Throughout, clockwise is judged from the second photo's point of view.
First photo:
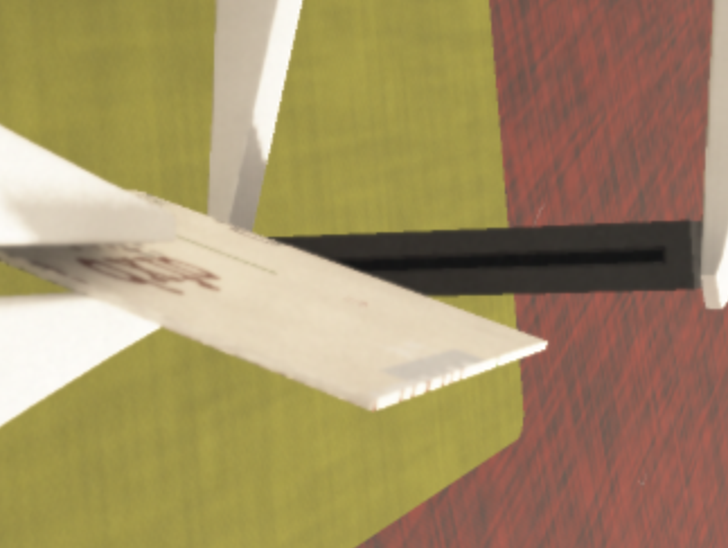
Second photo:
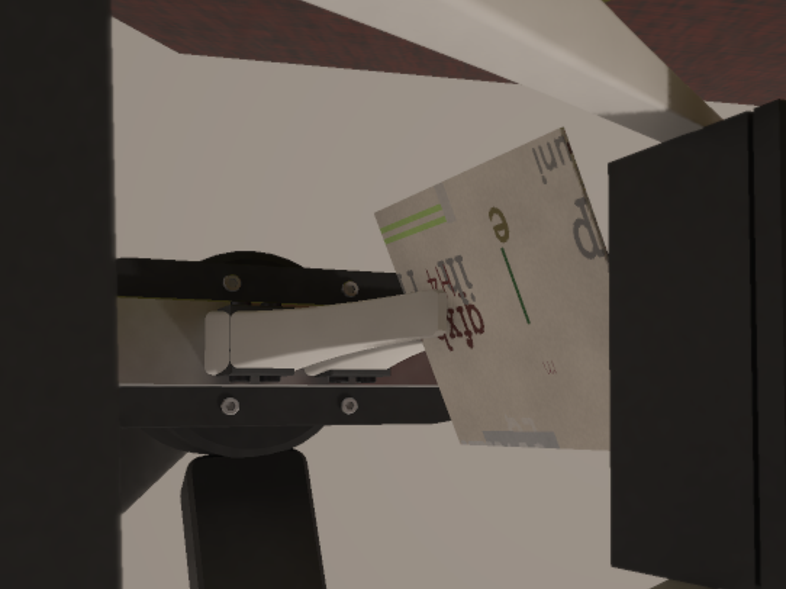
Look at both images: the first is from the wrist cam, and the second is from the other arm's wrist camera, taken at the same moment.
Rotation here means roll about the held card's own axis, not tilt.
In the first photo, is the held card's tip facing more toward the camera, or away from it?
away
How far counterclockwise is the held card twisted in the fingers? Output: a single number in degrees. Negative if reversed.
22
